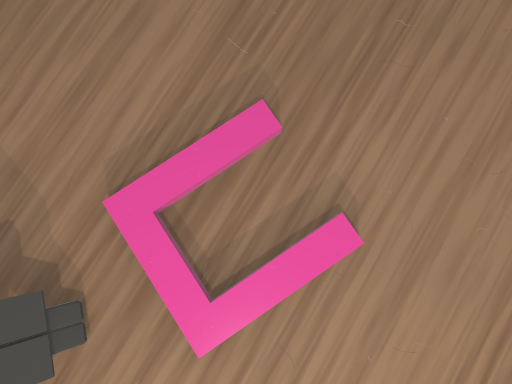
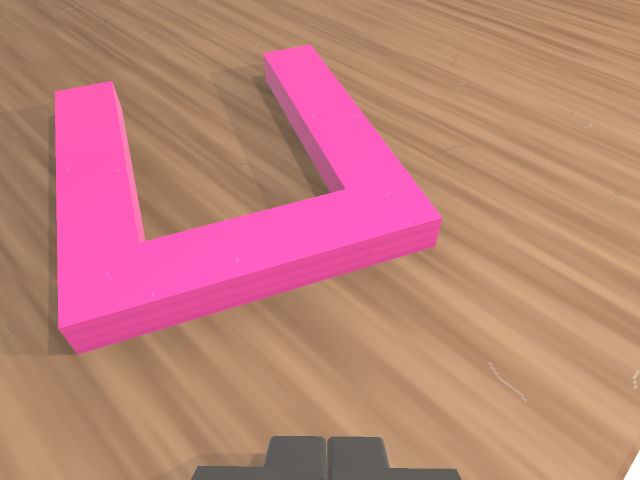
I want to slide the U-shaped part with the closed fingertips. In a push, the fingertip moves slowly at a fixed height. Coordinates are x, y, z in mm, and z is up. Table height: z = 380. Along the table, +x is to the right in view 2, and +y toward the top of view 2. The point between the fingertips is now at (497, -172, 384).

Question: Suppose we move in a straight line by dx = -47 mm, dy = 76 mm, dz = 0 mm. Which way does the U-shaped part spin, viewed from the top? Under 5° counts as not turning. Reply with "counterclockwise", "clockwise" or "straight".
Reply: clockwise
